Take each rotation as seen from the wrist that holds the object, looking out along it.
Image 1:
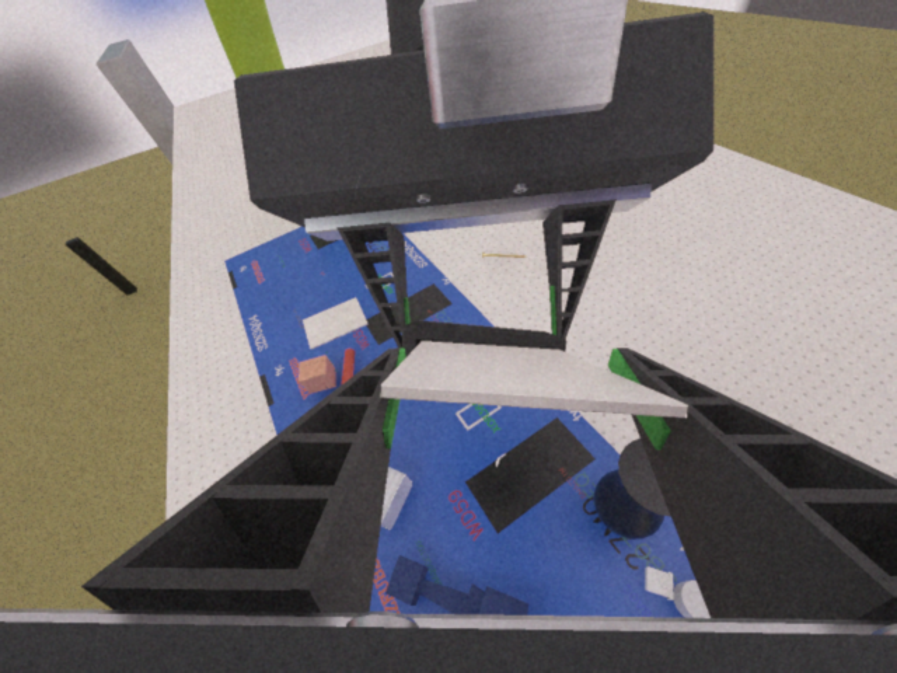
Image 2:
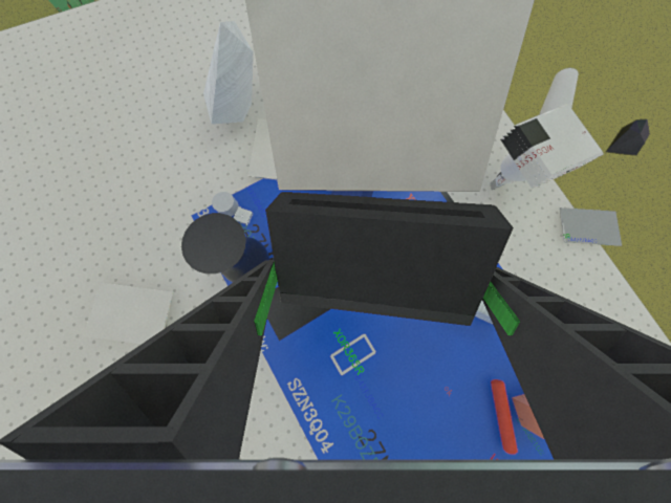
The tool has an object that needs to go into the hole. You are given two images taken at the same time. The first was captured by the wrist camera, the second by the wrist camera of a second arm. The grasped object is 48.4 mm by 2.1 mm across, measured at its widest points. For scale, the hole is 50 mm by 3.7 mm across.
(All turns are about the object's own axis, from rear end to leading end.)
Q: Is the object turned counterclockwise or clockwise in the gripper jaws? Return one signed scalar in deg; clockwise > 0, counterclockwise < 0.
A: 3.8
